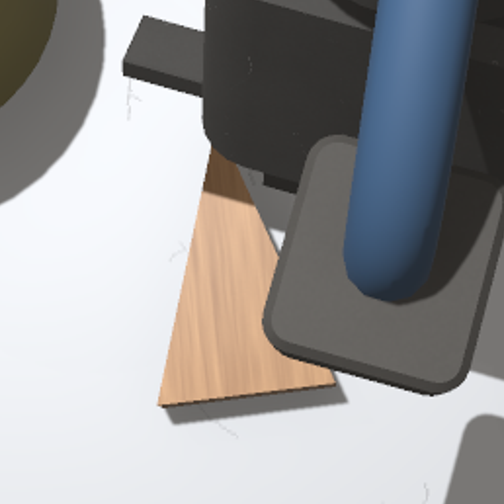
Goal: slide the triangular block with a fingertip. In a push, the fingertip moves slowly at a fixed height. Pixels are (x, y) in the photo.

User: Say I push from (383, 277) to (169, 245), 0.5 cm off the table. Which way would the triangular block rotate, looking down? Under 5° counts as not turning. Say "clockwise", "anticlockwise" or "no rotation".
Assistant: anticlockwise
